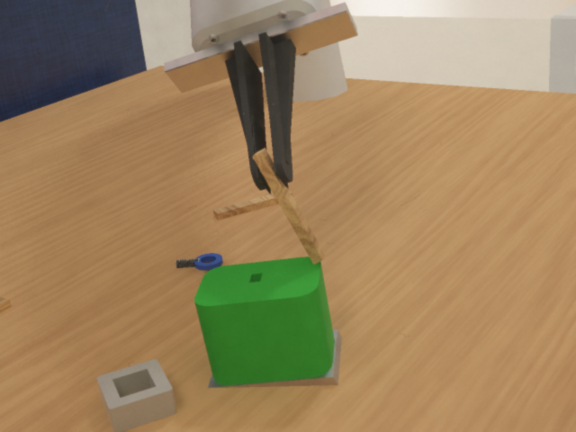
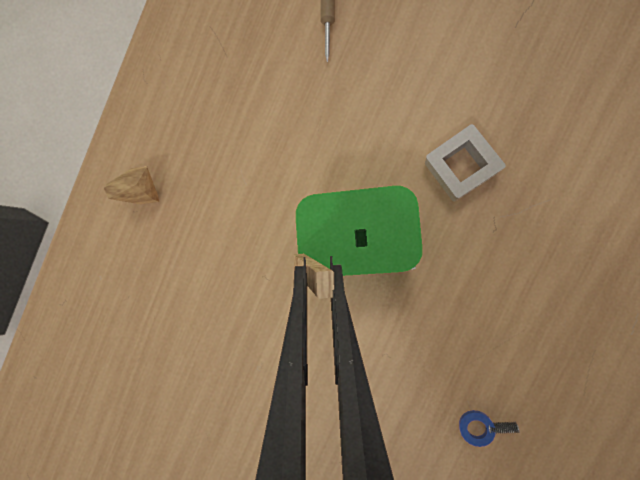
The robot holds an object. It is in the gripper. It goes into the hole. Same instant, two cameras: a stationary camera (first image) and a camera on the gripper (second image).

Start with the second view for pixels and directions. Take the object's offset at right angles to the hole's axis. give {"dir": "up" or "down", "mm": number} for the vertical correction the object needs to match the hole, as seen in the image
{"dir": "up", "mm": 10.3}
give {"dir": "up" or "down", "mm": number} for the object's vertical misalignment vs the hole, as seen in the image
{"dir": "down", "mm": 10.3}
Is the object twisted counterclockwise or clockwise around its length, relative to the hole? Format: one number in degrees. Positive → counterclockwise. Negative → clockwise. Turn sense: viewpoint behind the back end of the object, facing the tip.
-2
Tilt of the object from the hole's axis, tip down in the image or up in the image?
up
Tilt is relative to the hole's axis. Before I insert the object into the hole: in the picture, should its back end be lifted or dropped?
Lifted
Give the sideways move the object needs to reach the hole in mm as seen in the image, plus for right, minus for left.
+26.2 mm
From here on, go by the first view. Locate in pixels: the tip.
(319, 259)
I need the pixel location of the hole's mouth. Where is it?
(255, 277)
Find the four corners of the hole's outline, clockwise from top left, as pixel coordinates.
(251, 274), (262, 273), (260, 281), (249, 282)
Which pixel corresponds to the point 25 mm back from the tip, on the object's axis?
(290, 209)
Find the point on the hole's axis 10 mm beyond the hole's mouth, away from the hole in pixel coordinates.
(251, 256)
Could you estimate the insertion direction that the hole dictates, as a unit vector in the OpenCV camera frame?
[0.17, 0.91, 0.38]
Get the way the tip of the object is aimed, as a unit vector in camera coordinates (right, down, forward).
[0.48, 0.86, 0.18]
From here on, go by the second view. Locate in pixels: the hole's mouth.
(360, 238)
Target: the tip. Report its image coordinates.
(299, 262)
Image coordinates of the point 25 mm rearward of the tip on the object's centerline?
(308, 270)
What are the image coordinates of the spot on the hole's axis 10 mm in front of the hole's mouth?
(359, 236)
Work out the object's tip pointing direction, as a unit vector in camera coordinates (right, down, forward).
[-0.20, -0.05, 0.98]
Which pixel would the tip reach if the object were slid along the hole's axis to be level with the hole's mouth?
(300, 262)
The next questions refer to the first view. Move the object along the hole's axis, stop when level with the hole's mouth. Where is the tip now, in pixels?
(319, 262)
